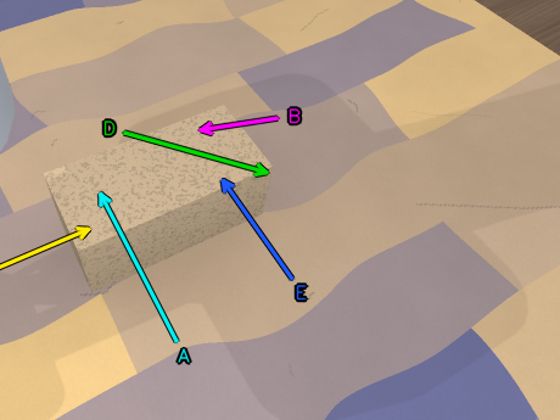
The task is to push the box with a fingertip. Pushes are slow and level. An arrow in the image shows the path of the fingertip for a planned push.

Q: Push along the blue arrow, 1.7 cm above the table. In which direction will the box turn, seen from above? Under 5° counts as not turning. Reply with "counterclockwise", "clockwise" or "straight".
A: counterclockwise
